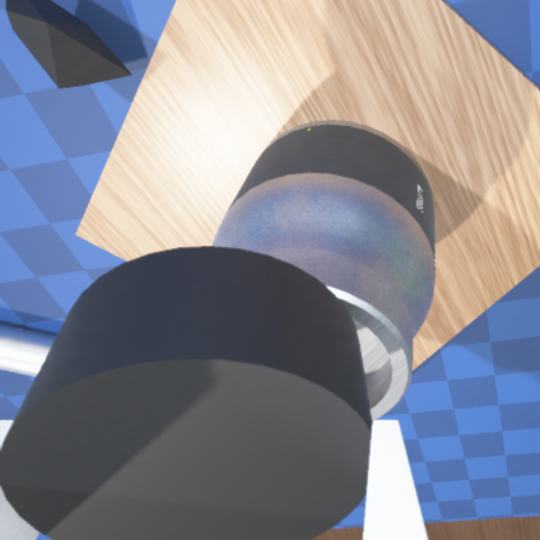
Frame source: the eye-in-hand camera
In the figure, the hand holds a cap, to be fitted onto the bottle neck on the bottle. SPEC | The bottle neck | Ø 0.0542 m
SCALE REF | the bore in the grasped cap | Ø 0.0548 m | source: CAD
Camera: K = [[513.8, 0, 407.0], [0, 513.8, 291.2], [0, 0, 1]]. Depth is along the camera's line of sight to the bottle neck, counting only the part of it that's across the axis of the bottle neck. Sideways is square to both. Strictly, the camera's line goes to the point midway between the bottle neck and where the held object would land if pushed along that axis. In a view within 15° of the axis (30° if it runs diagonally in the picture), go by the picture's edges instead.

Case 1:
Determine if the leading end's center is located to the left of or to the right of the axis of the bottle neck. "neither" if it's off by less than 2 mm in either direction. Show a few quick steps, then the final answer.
Leading end at [222, 361], bottle neck at [302, 369]
Gap along the axis ≈ 12.6 mm
Pushed straight on, it lands at [239, 320]
Its miss has a component of 75.3 px left
Scale that way ≈ 4.34 px/mm
Offset = 75.3 / 4.34 = 17.4 mm
Answer: Left
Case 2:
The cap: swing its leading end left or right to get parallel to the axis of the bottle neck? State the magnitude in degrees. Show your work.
Leading end at [222, 361]
20 mm back along its center line: [211, 442]
If it were straight, that would be at [187, 445]
The difference has a component of 21.8 px right
At about 5.87 px/mm, that's 21.8 / 5.87 = 3.7 mm
Its rear end leans asin(3.7 / 20) = 11° that way, so its leading end points left
Answer: Right, 11 degrees
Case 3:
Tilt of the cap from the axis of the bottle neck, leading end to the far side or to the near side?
Far side
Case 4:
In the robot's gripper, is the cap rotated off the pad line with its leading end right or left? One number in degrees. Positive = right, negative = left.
-10
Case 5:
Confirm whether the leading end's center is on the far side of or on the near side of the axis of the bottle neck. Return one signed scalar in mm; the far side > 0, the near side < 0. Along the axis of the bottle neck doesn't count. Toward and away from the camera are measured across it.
-10.5
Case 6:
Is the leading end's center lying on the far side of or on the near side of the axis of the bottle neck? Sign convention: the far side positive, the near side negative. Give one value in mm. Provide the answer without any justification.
-10.5
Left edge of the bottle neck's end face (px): [195, 340]
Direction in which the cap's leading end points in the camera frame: [-0.18, -0.61, 0.77]
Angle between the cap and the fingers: 11 degrees
